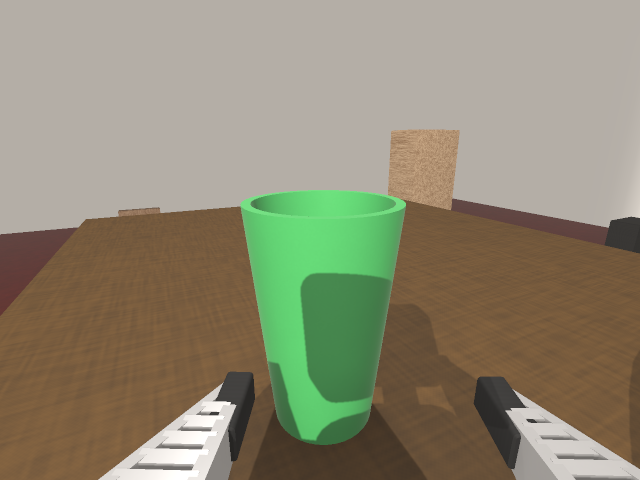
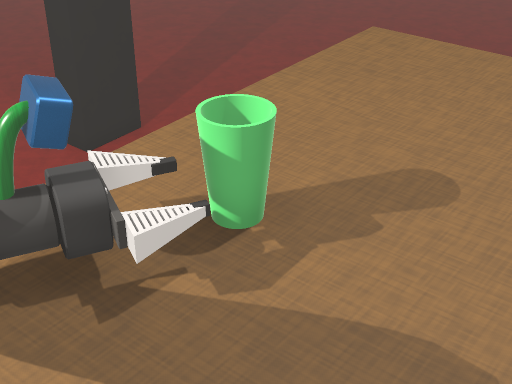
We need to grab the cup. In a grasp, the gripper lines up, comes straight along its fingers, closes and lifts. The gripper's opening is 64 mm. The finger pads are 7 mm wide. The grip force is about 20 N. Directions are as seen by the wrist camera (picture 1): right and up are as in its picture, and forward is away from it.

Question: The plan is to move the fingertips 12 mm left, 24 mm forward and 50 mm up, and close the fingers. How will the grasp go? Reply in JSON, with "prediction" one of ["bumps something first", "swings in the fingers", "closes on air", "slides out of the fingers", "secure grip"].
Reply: {"prediction": "secure grip"}
